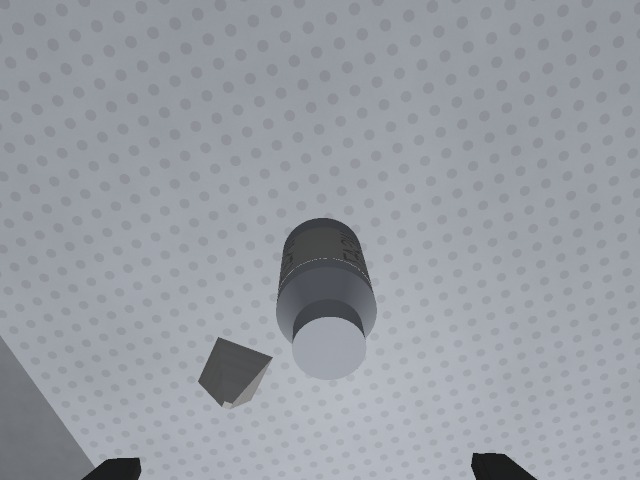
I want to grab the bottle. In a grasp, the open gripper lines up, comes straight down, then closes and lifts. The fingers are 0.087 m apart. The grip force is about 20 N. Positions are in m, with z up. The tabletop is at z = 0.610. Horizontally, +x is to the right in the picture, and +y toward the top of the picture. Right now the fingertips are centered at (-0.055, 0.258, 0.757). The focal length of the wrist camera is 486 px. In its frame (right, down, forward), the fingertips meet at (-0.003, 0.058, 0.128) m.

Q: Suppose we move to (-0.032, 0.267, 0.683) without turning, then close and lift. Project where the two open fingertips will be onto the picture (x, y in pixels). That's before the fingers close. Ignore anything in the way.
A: (257, 298) and (474, 297)

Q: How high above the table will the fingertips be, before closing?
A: 0.073 m

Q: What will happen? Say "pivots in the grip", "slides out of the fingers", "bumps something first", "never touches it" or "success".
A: slides out of the fingers
